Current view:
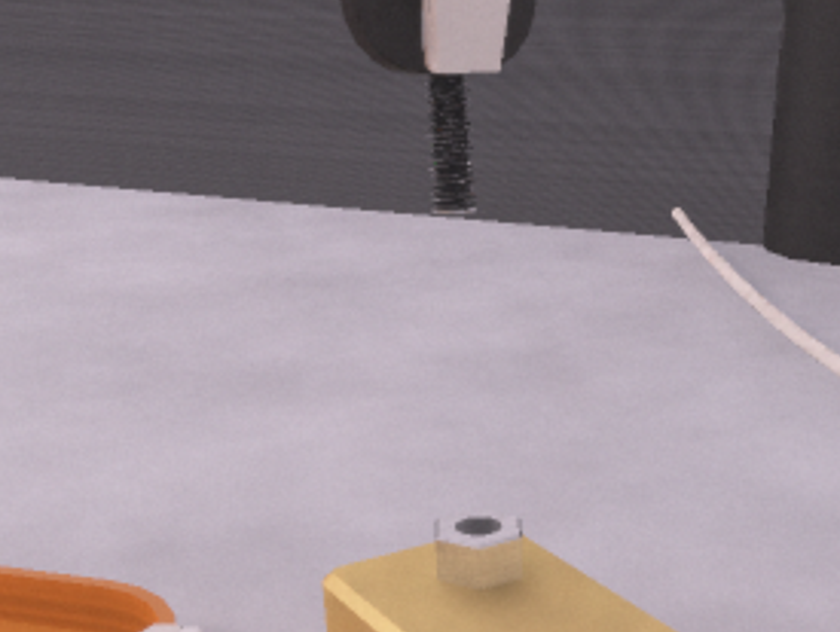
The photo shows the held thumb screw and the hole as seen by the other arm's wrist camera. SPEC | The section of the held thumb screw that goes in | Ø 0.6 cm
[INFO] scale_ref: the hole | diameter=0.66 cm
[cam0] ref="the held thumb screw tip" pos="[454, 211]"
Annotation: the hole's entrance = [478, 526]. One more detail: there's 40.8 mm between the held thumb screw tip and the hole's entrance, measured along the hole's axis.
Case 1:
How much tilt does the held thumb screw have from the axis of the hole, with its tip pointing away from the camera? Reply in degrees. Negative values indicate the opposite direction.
-5
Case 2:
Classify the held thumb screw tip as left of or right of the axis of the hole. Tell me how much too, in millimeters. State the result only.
Left, 2.1 mm
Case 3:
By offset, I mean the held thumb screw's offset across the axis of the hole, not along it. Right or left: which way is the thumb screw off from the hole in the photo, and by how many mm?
Left, 2.1 mm
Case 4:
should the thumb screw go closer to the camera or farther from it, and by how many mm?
closer to the camera, 8.1 mm
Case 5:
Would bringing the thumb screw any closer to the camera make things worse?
No
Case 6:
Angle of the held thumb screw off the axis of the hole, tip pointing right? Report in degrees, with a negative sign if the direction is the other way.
2
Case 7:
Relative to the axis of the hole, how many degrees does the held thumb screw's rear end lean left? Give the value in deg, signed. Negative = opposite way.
2
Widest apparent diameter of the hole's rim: 46 px
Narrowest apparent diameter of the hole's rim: 19 px
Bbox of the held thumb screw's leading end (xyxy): [432, 209, 476, 213]
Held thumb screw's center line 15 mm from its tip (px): [446, 84]
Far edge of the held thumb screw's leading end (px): [454, 209]
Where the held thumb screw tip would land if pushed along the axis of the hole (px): [463, 504]
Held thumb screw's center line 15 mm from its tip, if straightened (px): [451, 84]
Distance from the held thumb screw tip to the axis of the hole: 8.4 mm
